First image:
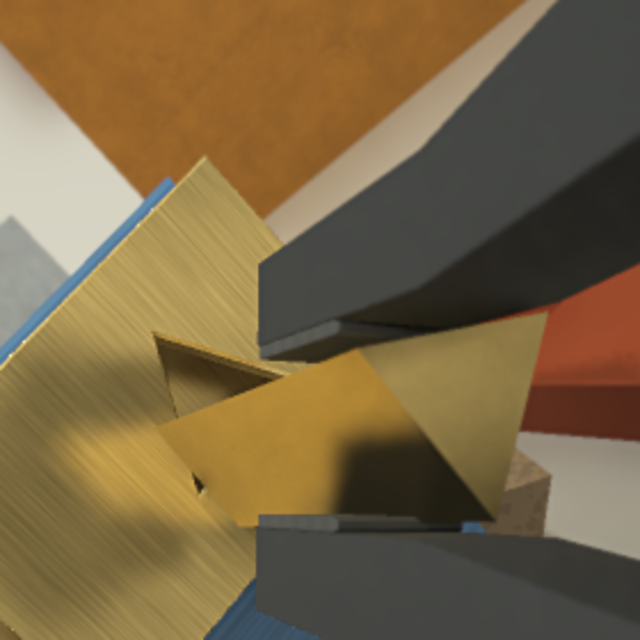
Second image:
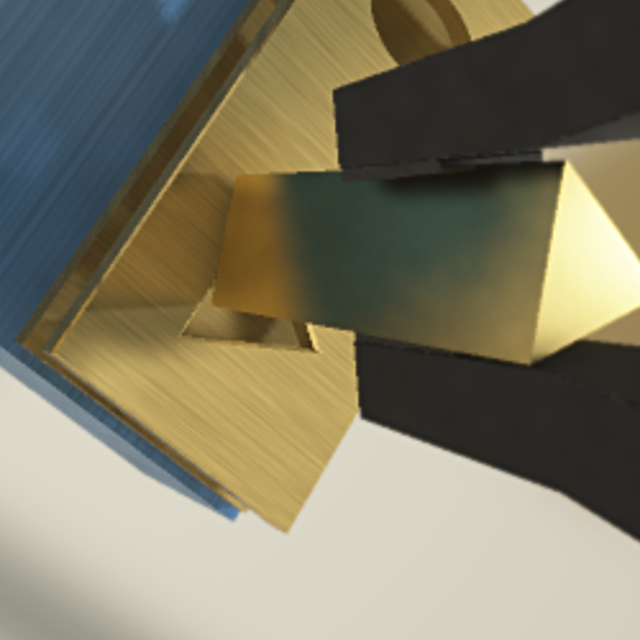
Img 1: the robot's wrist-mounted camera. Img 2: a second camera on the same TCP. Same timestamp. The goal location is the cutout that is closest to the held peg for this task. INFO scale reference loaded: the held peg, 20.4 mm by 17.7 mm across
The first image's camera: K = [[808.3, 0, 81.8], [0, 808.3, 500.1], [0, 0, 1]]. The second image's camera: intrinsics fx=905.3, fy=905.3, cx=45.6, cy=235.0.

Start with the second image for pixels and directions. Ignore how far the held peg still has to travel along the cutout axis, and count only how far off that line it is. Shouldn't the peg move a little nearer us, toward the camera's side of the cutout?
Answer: No
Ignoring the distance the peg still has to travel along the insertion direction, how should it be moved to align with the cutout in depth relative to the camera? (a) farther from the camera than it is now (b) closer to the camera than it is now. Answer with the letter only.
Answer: a
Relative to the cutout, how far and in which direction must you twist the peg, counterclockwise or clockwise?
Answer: Twist it 25° clockwise.
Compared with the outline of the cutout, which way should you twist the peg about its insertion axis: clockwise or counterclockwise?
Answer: Twist it clockwise.
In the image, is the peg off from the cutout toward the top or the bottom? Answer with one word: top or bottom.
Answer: top
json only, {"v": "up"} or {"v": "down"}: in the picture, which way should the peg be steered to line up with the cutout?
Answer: {"v": "down"}
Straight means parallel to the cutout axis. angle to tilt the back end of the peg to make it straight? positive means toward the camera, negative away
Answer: +2°
